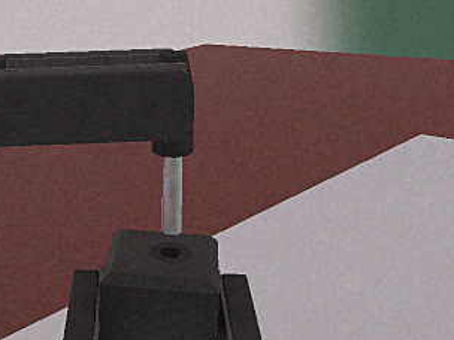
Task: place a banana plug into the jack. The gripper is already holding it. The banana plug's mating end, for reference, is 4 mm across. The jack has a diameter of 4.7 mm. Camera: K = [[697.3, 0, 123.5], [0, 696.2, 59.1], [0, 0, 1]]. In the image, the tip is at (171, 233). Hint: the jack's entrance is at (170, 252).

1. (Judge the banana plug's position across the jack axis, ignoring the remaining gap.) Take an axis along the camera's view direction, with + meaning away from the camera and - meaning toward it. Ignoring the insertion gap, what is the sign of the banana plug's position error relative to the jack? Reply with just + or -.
-

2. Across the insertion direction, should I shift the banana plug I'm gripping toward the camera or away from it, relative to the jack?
I should shift it away from the camera.

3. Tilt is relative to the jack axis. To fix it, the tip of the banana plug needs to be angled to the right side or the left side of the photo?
It needs to be angled to the left side.

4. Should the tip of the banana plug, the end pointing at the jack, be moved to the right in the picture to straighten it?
No

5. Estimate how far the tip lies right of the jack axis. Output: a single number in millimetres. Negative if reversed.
0.1

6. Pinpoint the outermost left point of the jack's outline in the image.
(159, 251)

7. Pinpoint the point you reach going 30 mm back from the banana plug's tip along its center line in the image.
(172, 93)

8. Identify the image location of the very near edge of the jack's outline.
(170, 257)

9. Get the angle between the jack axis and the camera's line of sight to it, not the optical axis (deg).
62.6°

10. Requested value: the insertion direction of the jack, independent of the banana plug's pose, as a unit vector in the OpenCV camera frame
[-0.03, 0.98, 0.21]

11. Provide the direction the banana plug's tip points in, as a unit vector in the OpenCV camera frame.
[0.01, 0.98, 0.20]

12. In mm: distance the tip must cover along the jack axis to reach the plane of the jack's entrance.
5.7 mm

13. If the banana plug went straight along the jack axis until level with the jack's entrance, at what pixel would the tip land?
(170, 258)

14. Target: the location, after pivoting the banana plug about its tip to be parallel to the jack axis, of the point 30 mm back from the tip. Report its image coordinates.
(178, 93)
